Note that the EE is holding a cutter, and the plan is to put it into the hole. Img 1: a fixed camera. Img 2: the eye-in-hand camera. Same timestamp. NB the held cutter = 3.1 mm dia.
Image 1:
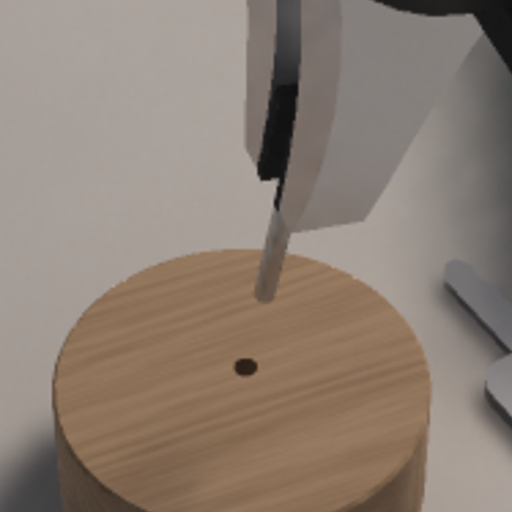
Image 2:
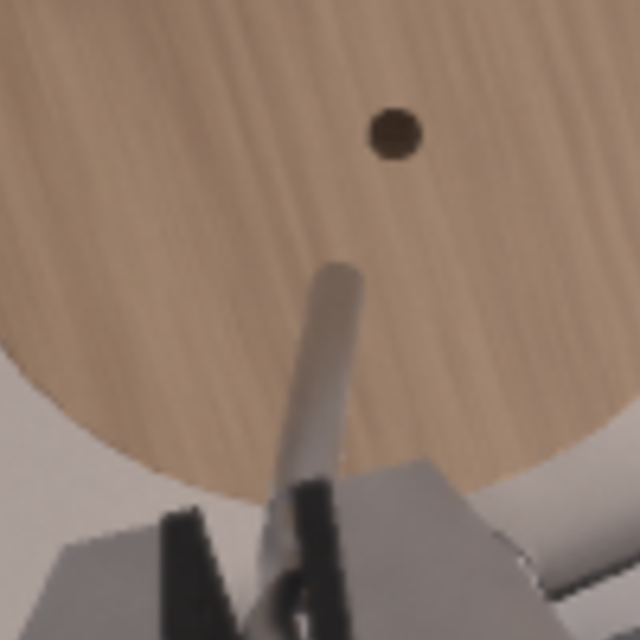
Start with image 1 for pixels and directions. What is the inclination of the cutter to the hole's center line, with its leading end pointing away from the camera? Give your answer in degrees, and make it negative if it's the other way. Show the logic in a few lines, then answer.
If it were straight, the cutter would be seen about 43° from end-on
It's seen about 35° from end-on
Its tail end leans 43 - 35 = 8° closer to the camera, so its leading end points farther from the camera
Answer: 8
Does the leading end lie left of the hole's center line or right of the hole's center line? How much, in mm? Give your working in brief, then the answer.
Leading end at [264, 295], hole at [245, 367]
Gap along the axis ≈ 21.5 mm
Pushed straight in, it lands at [264, 394]
Its miss has a component of 18.5 px right
Scale that way ≈ 6.77 px/mm
Offset = 18.5 / 6.77 = 2.7 mm
Answer: 2.7 mm right
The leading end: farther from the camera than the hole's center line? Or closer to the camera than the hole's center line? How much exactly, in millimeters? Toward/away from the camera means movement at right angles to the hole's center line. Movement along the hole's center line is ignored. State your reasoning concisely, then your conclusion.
Image 1: leading end at [264, 295], hole at [245, 367]
Image 2: leading end at [338, 284], hole at [395, 134]
Let g be the gap along the axis, d the offset away from image 1's camera, and s the offset to the right in image 1
s ≈ 2.7 mm
In image 1 it looks 10.1 mm out along the axis: 0.66 g + 0.75 d = 10.1
In image 2 it looks -6.1 mm across the axis (right is positive): 0.88 d - 0.47 s = -6.1
Solving: g = 21.5 mm, d = -5.5 mm
Answer: 5.5 mm closer
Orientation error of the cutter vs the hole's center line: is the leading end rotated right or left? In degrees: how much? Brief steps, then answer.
Leading end at [264, 295]
10 mm back along its center line: [273, 255]
If it were straight, that would be at [263, 245]
The difference has a component of 9.6 px right
At about 7.26 px/mm, that's 9.6 / 7.26 = 1.3 mm
Its tail end leans asin(1.3 / 10) = 7° that way, so its leading end points left
Answer: 7° left
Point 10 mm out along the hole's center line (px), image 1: [245, 321]
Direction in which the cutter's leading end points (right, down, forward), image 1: [-0.08, 0.56, 0.83]
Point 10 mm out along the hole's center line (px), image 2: [414, 182]
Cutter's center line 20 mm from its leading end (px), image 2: [305, 474]
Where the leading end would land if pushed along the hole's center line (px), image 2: [307, 167]
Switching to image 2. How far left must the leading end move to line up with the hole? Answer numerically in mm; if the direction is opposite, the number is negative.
-6.1
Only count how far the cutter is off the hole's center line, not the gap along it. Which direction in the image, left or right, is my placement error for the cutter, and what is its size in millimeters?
Left, 6.1 mm
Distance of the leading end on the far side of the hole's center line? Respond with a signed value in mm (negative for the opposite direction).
0.3
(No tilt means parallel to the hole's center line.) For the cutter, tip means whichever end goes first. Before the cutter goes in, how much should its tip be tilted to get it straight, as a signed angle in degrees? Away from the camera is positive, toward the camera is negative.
+3°
